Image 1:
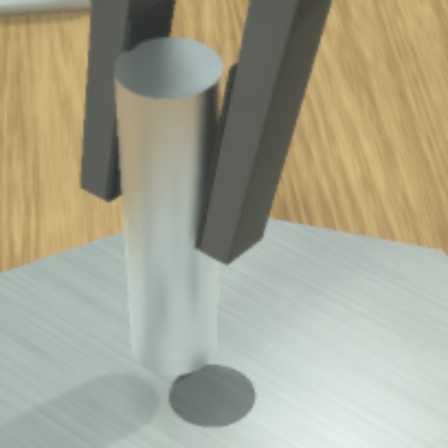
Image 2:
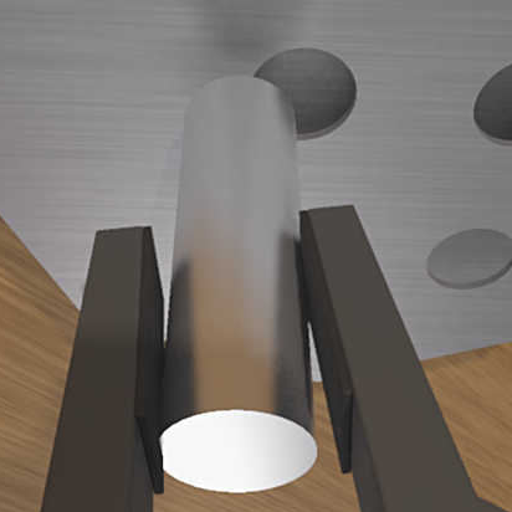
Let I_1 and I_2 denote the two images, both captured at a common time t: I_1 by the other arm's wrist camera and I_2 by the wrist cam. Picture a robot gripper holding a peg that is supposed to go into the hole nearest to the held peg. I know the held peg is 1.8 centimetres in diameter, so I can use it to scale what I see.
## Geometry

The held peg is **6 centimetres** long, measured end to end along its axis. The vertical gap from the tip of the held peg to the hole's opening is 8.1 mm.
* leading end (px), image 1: (174, 344)
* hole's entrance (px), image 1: (212, 395)
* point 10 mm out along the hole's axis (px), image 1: (212, 360)
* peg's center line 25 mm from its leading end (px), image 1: (172, 245)
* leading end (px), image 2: (239, 123)
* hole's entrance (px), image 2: (302, 96)
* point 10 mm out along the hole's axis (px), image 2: (305, 133)
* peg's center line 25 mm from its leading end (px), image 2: (238, 232)
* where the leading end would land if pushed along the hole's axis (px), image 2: (240, 94)
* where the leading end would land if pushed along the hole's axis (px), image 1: (174, 372)
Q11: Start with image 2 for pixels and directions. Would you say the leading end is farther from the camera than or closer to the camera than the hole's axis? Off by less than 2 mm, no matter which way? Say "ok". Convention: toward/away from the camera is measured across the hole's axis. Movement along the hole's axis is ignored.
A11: ok
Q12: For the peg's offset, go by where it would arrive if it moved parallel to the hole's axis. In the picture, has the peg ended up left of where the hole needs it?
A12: Yes
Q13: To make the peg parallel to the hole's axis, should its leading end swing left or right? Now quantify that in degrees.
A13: 0.0°
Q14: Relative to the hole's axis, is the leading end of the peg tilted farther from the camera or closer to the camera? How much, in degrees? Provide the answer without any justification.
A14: 0.1° closer
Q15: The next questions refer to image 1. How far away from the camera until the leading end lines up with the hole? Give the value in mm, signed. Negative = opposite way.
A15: -6.8
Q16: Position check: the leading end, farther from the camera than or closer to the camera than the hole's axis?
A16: farther
